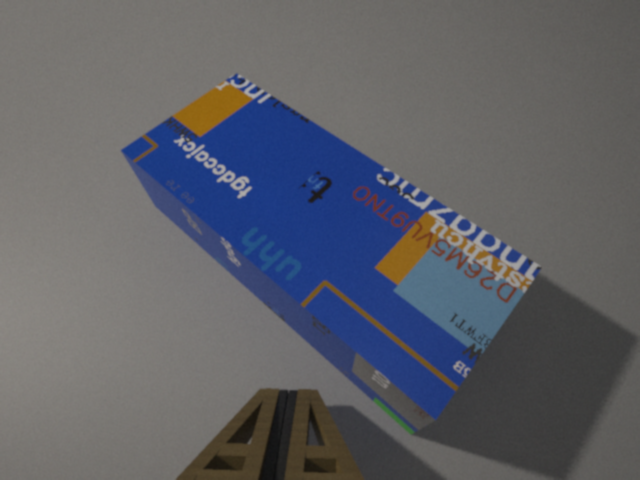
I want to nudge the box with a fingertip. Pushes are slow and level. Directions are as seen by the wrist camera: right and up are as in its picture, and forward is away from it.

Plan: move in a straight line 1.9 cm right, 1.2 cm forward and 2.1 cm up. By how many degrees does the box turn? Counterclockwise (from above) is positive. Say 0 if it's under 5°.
17

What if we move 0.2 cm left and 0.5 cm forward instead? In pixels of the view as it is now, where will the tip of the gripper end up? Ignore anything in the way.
(282, 389)
